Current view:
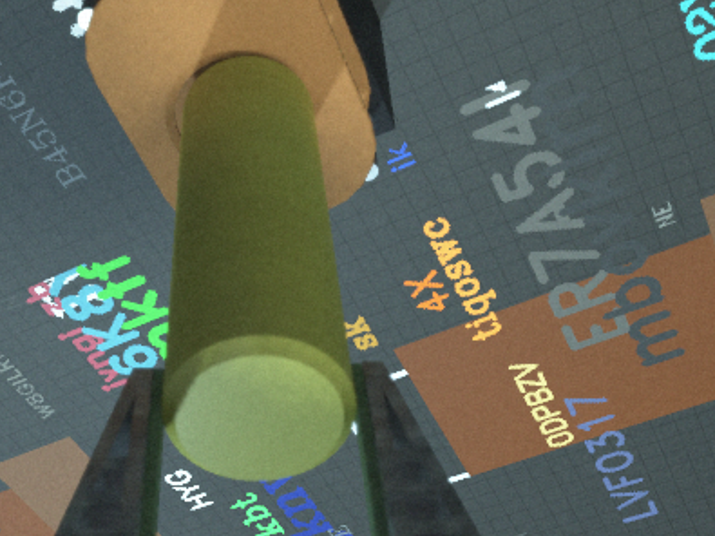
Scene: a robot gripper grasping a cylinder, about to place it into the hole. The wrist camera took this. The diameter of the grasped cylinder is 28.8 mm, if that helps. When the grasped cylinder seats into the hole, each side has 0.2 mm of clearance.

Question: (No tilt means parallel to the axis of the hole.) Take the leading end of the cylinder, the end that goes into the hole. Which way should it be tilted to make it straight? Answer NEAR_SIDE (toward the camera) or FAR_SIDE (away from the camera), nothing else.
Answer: NEAR_SIDE
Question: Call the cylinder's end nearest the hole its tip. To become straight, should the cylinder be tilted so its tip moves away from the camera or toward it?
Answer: It should be tilted so its tip moves toward the camera.
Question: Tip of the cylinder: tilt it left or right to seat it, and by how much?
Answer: Right by 2°
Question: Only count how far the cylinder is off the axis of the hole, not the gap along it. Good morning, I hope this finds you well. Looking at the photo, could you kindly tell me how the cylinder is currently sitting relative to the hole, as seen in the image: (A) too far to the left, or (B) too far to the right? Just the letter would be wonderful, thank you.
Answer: B
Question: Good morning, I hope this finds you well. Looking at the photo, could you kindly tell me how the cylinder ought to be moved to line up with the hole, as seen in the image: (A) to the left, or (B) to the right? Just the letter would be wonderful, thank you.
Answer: A
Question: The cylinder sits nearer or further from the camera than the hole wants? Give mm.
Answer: Nearer, 3 mm.
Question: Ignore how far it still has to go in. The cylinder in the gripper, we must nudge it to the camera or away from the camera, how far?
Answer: Away from the camera, 3 mm.
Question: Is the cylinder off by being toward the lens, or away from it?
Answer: Toward the lens, 3 mm.
